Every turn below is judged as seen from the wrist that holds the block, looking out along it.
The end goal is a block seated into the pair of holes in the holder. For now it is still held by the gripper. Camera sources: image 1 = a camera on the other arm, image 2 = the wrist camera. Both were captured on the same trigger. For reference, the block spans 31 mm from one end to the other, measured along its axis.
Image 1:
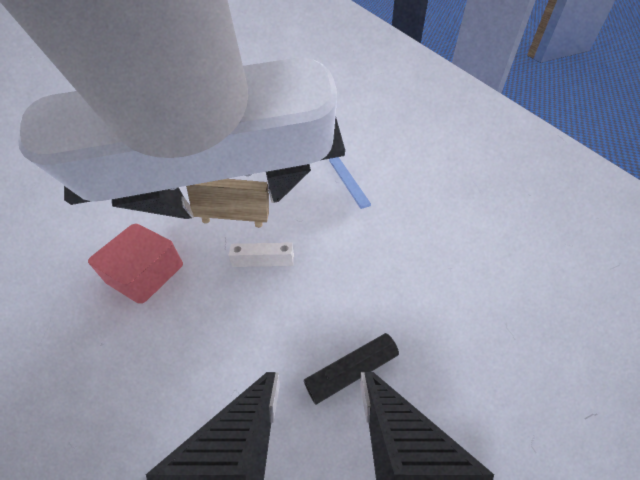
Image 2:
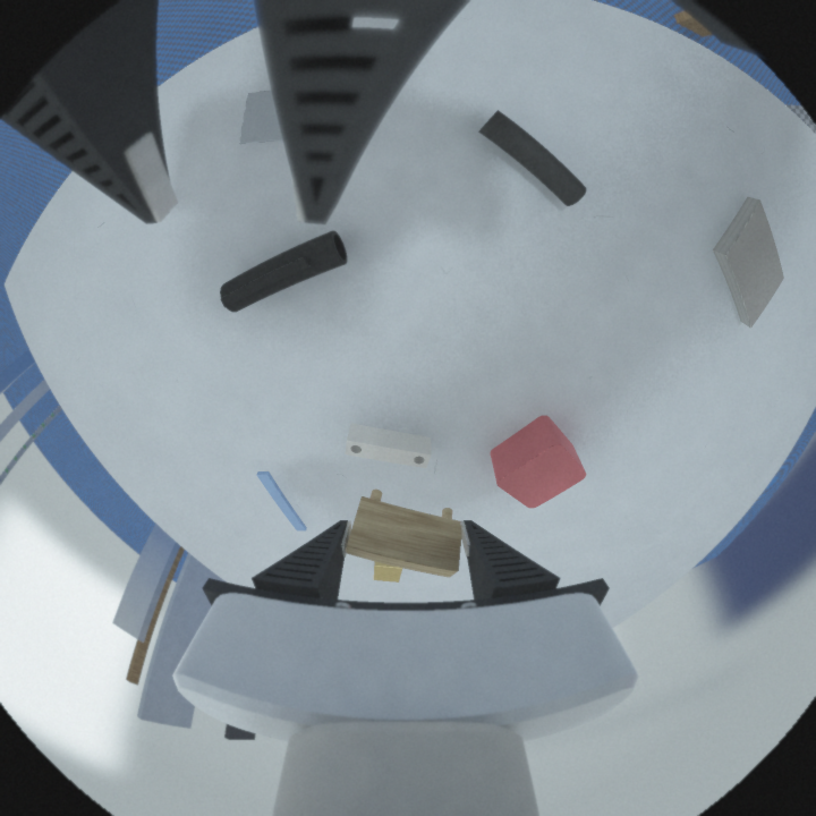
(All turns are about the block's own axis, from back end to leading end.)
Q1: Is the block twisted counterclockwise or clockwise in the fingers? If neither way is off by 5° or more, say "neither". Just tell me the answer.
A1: Clockwise
